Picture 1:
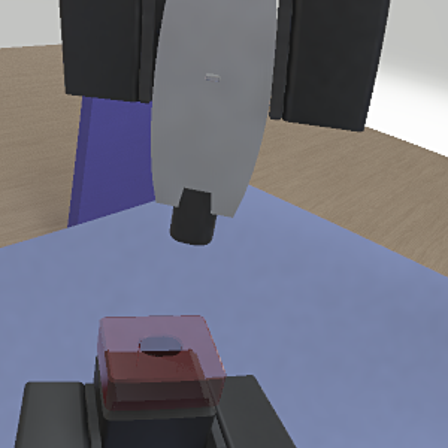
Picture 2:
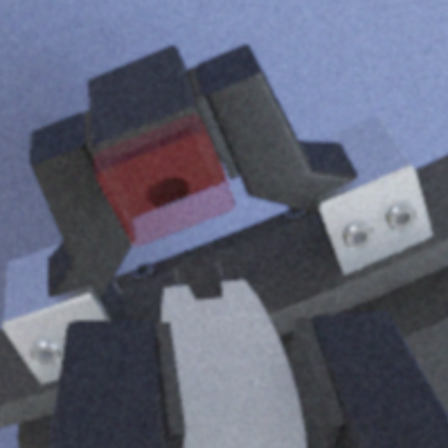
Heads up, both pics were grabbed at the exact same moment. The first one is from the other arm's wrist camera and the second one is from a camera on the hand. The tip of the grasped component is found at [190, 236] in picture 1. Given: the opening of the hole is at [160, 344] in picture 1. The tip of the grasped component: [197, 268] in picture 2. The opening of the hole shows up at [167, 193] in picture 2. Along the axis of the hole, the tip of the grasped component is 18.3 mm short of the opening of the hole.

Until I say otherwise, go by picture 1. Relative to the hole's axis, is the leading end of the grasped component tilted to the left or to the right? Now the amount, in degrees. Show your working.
Leading end at [190, 236]
30 mm back along its center line: [222, 11]
If it were straight, that would be at [215, 8]
The difference has a component of 6.2 px to the right
At about 8.47 px/mm, that's 6.2 / 8.47 = 0.7 mm
Its back end leans asin(0.7 / 30) = 1° that way, so its leading end points to the left
Answer: 1° left
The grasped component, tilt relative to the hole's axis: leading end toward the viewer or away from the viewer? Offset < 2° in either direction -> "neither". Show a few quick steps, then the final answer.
If it were straight, the grasped component would be seen about 63° from end-on
It's seen about 60° from end-on
Its back end leans 63 - 60 = 3° toward the viewer, so its leading end points away from the viewer
Answer: Away
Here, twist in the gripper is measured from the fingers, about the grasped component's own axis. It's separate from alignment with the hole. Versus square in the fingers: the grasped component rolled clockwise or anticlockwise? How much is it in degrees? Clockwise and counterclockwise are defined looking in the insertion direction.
3° anticlockwise
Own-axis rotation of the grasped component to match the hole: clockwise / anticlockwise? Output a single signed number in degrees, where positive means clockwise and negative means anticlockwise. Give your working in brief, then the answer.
Across its leading end, its midline runs from [169, 232] to [211, 240]
Matched to the hole, that would run from [169, 236] to [211, 236]
So it's rolled about 22° clockwise
Answer: -22
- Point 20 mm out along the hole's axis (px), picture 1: [179, 225]
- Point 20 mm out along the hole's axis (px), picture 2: [186, 281]
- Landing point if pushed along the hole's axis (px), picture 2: [179, 189]
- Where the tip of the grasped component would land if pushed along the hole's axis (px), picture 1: [172, 344]
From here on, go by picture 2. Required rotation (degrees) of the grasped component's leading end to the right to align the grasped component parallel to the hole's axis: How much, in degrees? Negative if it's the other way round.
1
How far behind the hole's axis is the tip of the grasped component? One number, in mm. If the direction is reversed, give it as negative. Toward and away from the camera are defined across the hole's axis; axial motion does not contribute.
-0.4
